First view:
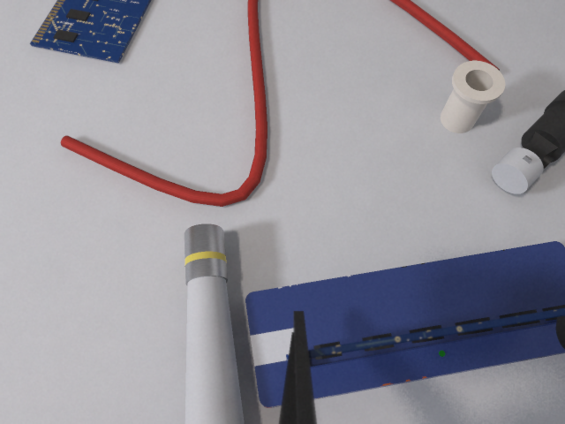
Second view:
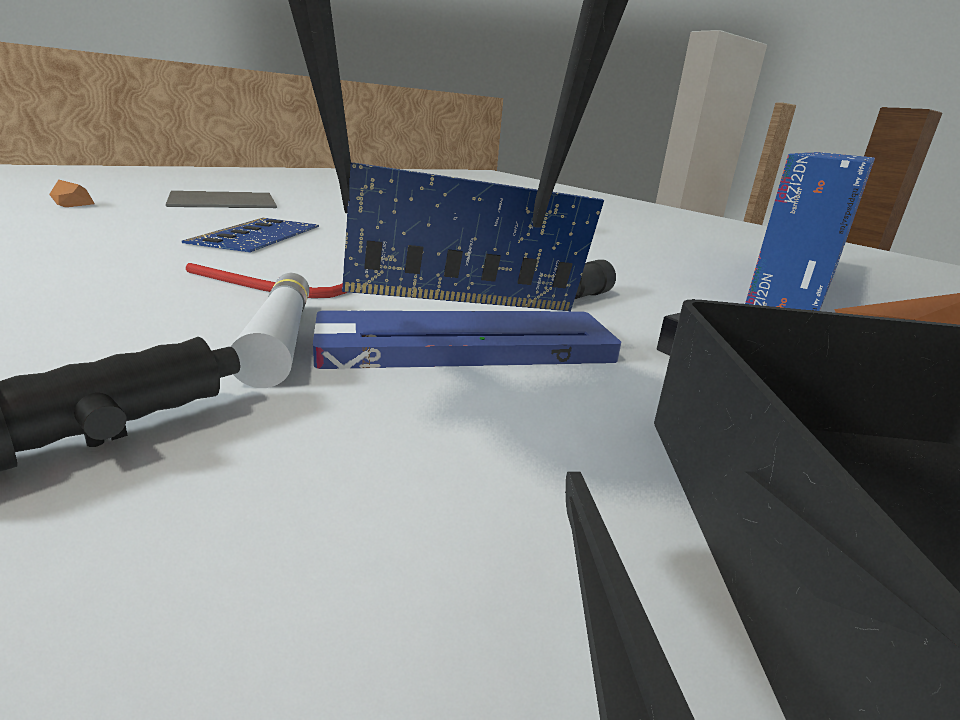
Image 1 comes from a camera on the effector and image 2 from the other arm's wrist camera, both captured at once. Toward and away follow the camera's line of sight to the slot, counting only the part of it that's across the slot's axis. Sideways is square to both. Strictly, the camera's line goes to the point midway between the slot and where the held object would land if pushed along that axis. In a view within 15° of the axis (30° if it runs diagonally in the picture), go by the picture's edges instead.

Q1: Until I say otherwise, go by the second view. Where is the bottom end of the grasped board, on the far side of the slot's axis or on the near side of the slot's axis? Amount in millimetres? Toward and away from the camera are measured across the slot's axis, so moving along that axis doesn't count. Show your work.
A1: The second view: leading end at (462, 301), slot at (479, 334)
The first view: leading end at (425, 334), slot at (437, 338)
Let g be the gap along the axis, d the offset away from the second view's camera, and s the offset to the right in the second view
s ≈ -7.5 mm
In the second view it looks 11.6 mm out along the axis: 0.93 g + 0.37 d + 0.01 s = 11.6
In the first view it looks -2.7 mm across the axis (down is positive): -0.85 d + 0.52 s = -2.7
Solving: g = 13.1 mm, d = -1.4 mm
Final answer: near side, 1.4 mm
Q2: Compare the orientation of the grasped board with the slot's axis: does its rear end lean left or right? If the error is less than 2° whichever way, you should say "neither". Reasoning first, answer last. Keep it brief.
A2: Leading end at (462, 301)
30 mm back along its center line: (477, 224)
If it were straight, that would be at (468, 220)
The difference has a component of 9.2 px right
At about 2.86 px/mm, that's 9.2 / 2.86 = 3.2 mm
Its rear end leans asin(3.2 / 30) = 6° that way, so its leading end points left
Final answer: right
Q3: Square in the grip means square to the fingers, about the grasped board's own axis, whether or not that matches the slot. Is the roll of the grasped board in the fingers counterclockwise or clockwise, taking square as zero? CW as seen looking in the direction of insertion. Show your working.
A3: Across its leading end, its midline runs from (348, 291) to (565, 310)
Square in the fingers, that would run from (349, 284) to (569, 318)
So it's rolled about 9° counterclockwise
Final answer: counterclockwise
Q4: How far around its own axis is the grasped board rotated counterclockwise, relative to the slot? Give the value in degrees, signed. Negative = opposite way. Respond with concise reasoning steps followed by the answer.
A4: Across its leading end, its midline runs from (348, 291) to (565, 310)
Matched to the slot, that would run from (348, 292) to (564, 309)
So it's rolled about 0°
Final answer: 0
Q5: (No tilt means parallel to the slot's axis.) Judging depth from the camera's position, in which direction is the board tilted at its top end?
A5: Toward the camera's position
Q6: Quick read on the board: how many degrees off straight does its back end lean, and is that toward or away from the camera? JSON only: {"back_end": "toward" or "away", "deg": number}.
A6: {"back_end": "toward", "deg": 6}
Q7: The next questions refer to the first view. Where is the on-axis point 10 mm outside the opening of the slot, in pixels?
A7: (446, 333)
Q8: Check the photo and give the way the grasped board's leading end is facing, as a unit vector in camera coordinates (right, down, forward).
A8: [-0.10, 0.31, 0.95]
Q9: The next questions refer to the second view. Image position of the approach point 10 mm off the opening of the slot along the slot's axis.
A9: (481, 309)
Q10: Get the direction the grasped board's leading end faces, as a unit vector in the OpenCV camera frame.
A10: [-0.19, 0.85, 0.50]
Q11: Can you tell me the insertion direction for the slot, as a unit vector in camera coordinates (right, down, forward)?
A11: [-0.08, 0.91, 0.40]
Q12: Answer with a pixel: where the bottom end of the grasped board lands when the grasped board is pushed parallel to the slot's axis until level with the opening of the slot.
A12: (460, 333)
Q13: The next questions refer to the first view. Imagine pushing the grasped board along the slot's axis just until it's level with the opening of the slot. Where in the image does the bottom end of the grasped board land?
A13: (415, 341)
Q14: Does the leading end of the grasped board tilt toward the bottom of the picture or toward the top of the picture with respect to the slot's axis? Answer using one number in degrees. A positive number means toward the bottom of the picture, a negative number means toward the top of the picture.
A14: -9
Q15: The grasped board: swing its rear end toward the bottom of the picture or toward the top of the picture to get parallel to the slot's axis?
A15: up
